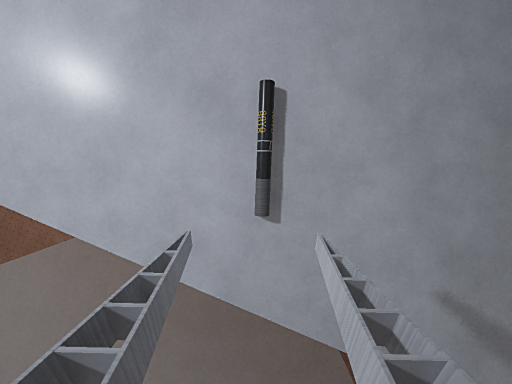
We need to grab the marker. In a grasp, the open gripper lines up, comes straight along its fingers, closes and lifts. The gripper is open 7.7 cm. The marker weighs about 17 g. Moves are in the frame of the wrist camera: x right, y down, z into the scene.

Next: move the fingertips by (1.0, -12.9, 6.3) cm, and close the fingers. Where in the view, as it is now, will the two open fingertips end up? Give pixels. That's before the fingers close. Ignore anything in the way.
(222, 79) and (308, 82)

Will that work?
No.

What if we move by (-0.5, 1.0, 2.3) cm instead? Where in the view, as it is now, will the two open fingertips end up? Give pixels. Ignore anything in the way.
(194, 246) and (301, 248)

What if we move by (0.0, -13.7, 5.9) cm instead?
(210, 69) and (298, 71)
